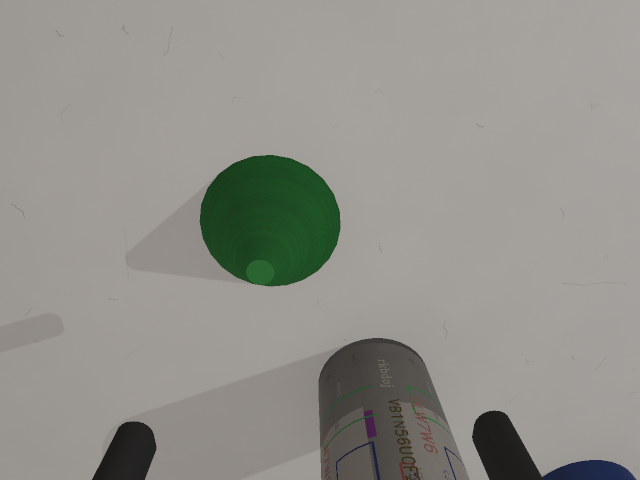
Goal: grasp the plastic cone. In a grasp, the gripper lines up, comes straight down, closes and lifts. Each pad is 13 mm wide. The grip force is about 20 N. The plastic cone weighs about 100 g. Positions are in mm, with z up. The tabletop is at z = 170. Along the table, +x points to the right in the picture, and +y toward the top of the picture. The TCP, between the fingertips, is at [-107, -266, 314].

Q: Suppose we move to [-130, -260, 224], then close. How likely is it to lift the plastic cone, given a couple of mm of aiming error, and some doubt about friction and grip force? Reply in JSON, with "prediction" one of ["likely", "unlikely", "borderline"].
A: {"prediction": "borderline"}

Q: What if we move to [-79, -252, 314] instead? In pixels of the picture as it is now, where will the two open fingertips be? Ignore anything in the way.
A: [259, 393] and [588, 383]

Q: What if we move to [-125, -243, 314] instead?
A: [65, 370] and [411, 360]

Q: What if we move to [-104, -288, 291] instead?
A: [197, 431] and [448, 423]

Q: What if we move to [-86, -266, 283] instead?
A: [251, 360] and [502, 353]

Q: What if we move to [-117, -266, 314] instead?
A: [117, 439] and [435, 429]

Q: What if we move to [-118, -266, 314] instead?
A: [113, 439] and [431, 429]

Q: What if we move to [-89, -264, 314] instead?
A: [226, 431] and [542, 422]
